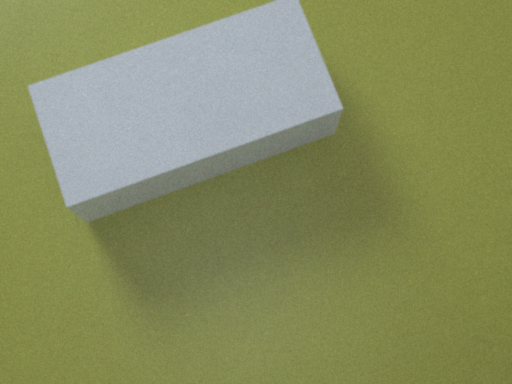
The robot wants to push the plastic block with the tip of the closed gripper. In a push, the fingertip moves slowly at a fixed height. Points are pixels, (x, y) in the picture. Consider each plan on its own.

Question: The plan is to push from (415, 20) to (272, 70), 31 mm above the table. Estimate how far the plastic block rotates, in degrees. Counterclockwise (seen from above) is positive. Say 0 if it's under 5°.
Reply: 0

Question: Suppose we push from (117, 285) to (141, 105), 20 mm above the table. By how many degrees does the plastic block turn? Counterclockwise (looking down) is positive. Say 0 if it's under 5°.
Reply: -35
